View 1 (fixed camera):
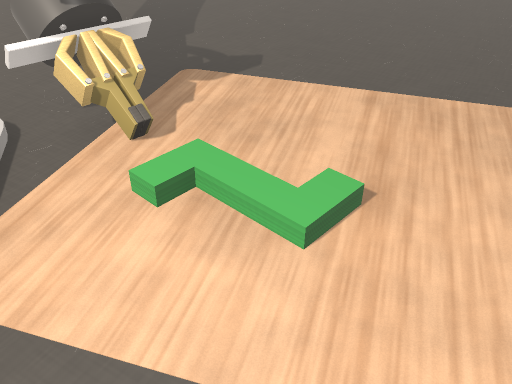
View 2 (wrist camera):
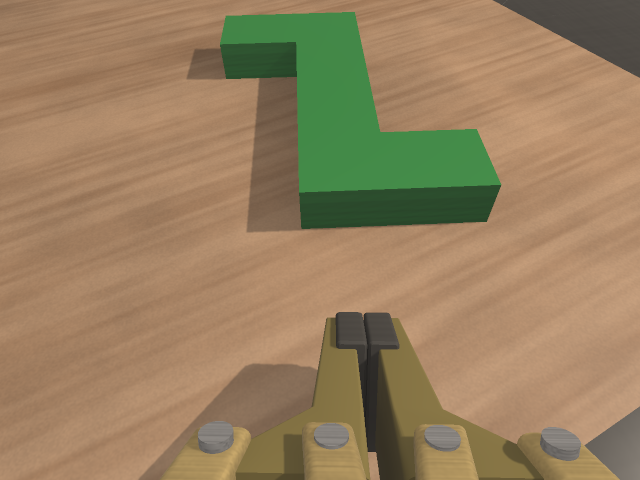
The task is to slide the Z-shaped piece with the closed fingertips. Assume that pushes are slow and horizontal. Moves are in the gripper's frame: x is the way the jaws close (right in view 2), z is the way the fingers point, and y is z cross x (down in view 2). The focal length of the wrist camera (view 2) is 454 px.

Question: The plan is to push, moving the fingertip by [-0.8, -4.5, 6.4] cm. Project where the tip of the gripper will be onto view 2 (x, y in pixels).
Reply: [330, 147]

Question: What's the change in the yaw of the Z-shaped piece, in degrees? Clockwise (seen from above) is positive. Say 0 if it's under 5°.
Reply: 0
